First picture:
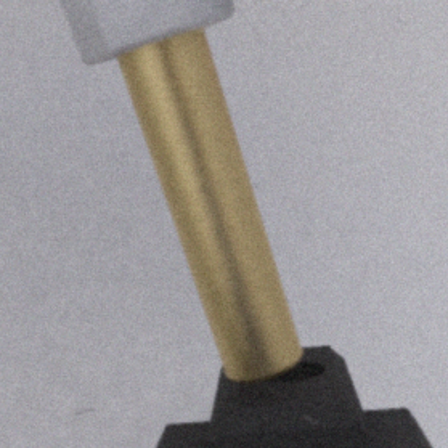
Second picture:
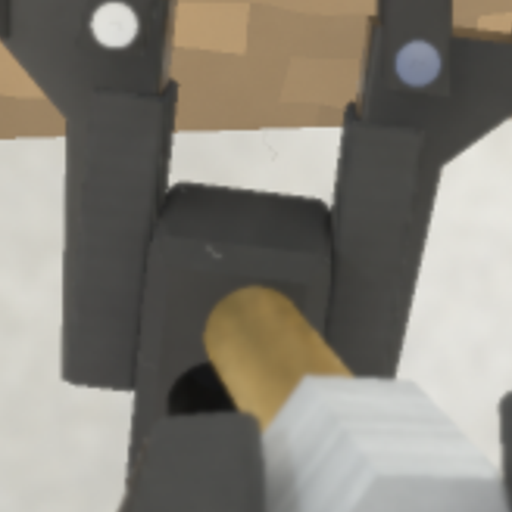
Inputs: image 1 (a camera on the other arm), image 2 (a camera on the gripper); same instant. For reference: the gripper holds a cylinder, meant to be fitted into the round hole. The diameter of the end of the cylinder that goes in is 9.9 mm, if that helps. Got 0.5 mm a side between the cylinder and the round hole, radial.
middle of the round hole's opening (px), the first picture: (286, 371)
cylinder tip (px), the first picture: (266, 368)
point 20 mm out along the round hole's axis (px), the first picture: (276, 223)
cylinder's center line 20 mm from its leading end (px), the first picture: (215, 214)
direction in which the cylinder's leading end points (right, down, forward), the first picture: [0.30, 0.88, 0.36]
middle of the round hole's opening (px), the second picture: (217, 409)
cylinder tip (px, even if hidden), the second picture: (251, 332)
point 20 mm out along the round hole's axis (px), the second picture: (205, 494)
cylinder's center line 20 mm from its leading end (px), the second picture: (294, 392)
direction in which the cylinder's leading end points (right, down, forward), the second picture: [-0.22, -0.26, 0.94]
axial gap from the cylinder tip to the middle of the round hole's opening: 3 mm
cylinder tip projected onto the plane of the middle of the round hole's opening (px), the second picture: (253, 320)
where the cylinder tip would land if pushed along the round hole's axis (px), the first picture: (268, 394)
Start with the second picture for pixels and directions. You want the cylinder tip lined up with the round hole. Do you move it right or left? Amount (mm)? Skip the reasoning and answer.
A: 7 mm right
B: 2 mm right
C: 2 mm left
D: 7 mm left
C
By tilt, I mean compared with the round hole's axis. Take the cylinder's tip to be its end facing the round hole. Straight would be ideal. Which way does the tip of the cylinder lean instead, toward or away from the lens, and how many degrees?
Away from the lens, 6°
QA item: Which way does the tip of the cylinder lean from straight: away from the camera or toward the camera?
The tip leans 6° away from the camera.
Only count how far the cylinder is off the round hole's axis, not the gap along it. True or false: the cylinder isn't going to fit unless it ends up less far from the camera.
False
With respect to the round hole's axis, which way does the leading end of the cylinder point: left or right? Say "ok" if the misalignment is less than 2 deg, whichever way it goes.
left
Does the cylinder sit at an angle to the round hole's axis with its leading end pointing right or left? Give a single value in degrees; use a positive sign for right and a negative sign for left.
-13
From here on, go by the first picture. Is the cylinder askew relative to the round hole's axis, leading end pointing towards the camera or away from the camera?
away
